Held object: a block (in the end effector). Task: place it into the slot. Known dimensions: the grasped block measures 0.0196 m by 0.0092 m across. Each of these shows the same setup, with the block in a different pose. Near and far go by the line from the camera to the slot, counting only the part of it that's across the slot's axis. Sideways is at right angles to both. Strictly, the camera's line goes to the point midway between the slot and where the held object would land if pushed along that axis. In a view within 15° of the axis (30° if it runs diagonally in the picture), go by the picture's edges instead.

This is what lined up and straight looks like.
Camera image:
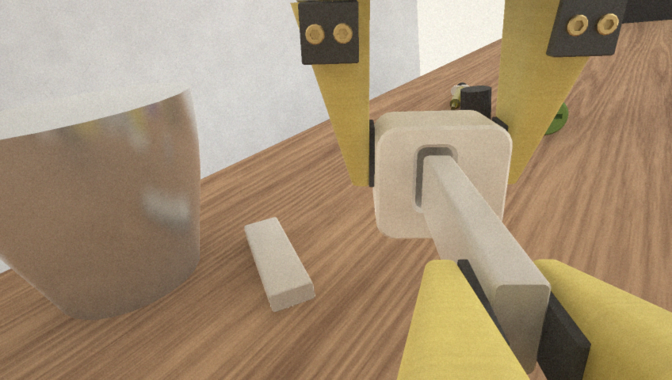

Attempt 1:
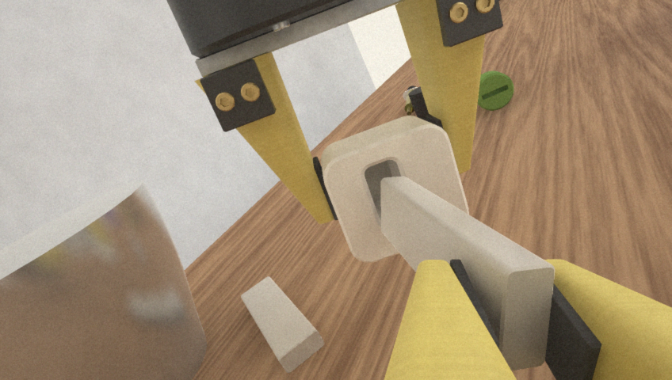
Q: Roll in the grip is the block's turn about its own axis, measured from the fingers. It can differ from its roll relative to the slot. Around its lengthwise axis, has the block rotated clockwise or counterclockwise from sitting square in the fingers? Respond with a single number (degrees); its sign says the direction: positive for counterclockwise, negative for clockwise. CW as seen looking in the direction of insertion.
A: 1
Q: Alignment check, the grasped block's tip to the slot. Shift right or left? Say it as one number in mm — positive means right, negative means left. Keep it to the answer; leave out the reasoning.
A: -0.9
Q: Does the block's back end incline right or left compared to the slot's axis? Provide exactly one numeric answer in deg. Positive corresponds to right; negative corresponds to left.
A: 6
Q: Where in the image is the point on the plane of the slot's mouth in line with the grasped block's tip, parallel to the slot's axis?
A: (391, 201)
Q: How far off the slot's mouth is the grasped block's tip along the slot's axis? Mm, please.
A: 3.8 mm

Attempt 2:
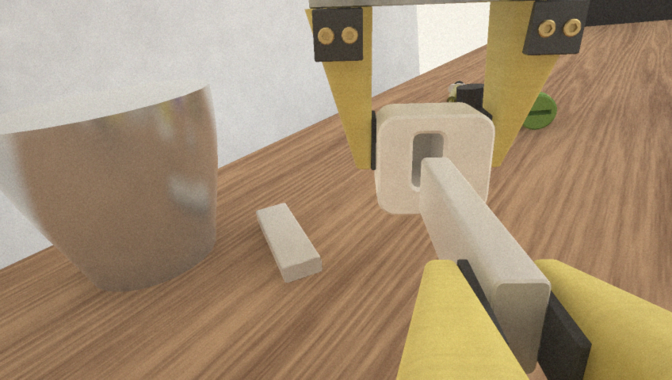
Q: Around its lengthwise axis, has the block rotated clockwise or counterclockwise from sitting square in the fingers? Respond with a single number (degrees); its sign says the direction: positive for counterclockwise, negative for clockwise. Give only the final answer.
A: 0
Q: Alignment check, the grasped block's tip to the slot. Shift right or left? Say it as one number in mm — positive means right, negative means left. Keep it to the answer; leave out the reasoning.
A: 2.0
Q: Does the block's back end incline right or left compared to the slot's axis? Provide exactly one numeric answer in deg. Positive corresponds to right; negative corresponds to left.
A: 1
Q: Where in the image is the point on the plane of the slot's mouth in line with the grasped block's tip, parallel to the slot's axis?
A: (421, 162)
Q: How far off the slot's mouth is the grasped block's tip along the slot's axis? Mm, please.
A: 25.8 mm
